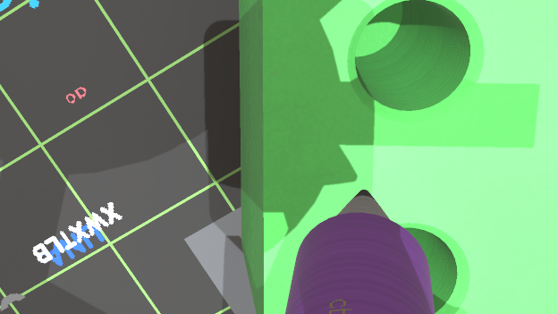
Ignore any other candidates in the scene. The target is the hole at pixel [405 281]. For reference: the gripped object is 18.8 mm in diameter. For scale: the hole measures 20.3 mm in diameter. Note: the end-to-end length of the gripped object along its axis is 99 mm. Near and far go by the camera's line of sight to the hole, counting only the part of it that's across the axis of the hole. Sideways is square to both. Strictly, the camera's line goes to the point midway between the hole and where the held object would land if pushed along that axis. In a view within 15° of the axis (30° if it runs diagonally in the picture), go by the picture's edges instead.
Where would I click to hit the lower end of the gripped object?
x=364, y=194
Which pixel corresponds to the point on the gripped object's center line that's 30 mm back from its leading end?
x=361, y=276
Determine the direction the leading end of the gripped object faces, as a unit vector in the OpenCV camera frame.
[0.27, -0.25, 0.93]
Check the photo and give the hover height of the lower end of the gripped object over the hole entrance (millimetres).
5.3 mm
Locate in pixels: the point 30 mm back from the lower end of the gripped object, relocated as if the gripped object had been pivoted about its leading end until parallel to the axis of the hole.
x=415, y=277
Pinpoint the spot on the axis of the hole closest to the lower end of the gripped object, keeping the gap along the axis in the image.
x=414, y=295
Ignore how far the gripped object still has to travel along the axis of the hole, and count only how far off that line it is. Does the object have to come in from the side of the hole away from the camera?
No
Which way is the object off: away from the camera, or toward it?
toward
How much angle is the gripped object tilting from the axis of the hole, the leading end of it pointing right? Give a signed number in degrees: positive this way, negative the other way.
12
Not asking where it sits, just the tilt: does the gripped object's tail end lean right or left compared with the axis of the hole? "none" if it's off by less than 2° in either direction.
left
